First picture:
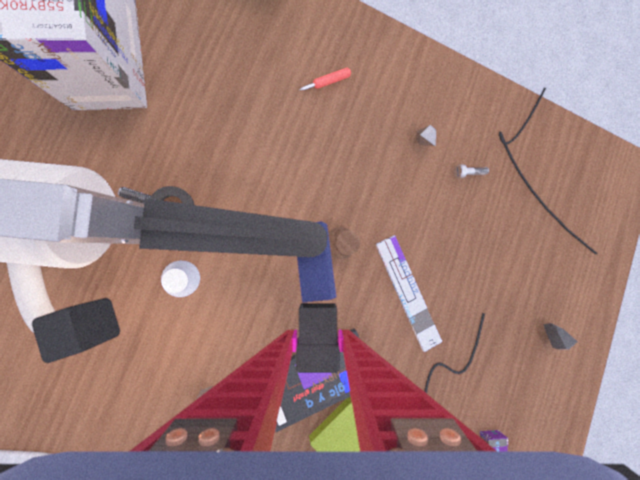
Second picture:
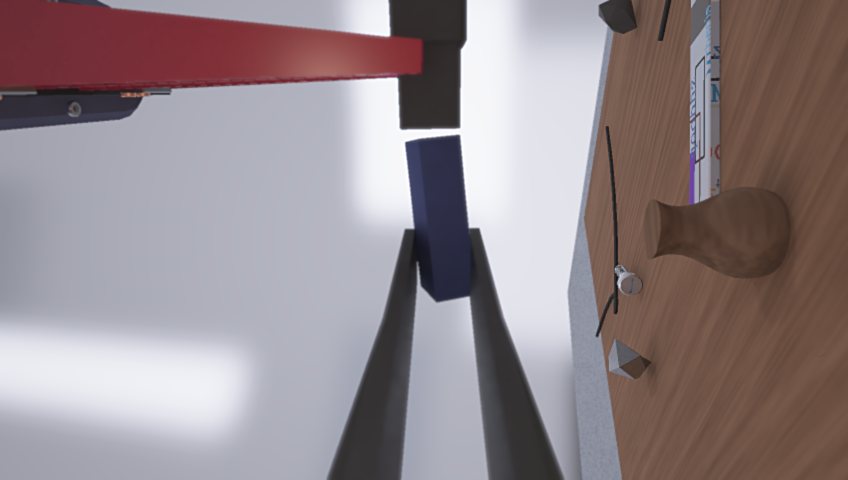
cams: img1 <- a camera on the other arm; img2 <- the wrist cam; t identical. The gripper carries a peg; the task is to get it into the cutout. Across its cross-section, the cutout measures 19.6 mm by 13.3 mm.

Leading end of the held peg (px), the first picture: (319, 300)
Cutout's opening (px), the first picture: (318, 305)
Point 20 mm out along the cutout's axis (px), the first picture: (318, 272)
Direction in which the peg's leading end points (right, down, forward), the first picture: [0.12, 0.98, -0.13]
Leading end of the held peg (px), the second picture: (430, 137)
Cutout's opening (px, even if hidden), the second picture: (430, 126)
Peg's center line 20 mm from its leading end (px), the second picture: (437, 204)
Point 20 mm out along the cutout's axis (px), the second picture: (432, 194)
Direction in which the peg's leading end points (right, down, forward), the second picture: [-0.11, -0.98, -0.19]
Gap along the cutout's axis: 3.3 mm
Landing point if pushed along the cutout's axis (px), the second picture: (430, 126)
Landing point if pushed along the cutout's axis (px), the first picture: (319, 305)
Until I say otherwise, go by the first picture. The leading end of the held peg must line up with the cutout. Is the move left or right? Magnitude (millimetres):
1.0 mm left
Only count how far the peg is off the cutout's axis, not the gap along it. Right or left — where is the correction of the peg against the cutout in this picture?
Left
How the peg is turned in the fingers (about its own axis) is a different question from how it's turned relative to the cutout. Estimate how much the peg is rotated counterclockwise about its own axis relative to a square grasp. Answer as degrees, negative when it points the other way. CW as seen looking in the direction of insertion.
-17
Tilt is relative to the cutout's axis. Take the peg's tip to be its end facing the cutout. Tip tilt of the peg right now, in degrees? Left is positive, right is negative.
-7°
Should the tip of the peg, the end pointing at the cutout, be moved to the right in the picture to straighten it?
No
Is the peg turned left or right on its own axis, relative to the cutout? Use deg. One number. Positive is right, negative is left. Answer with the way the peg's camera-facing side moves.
-17
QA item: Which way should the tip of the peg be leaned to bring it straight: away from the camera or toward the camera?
The tip should be leaned 5° away from the camera.
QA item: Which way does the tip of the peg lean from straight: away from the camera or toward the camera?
The tip leans 5° toward the camera.
